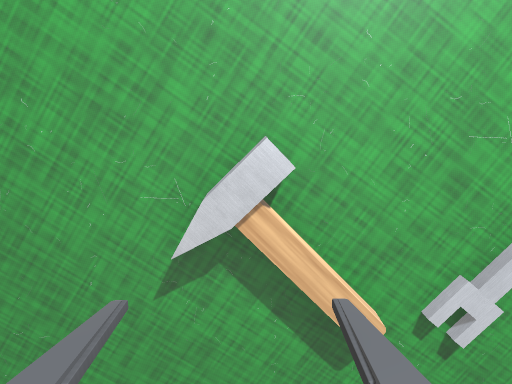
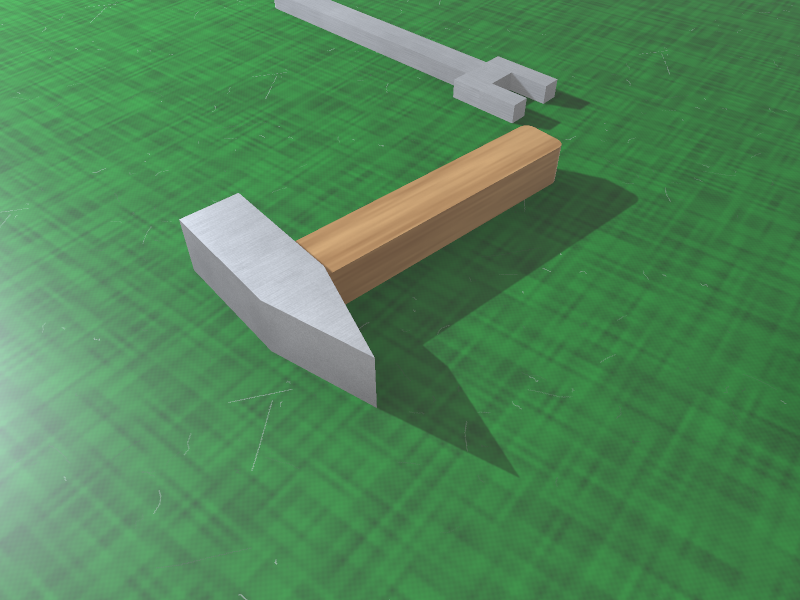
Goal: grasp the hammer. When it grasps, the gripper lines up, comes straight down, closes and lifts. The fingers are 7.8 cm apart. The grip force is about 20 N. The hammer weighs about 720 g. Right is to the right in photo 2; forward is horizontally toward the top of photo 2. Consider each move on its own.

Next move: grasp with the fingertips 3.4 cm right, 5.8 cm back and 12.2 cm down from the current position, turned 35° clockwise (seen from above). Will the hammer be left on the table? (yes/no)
yes

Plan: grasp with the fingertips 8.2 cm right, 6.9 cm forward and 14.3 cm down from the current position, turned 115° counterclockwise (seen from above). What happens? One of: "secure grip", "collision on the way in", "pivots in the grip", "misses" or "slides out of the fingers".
collision on the way in

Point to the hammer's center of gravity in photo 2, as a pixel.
[287, 277]
